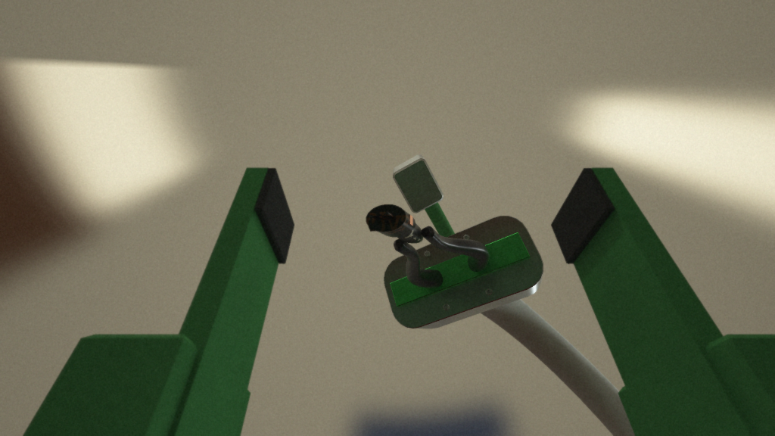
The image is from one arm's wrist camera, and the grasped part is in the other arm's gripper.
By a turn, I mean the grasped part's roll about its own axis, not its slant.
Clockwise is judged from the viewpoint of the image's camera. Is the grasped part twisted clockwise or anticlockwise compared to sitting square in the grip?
clockwise
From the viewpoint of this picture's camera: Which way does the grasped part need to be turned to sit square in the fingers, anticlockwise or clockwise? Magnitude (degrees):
anticlockwise, 20°
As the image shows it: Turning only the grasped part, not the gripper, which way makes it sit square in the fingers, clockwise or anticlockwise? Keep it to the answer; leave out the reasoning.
anticlockwise
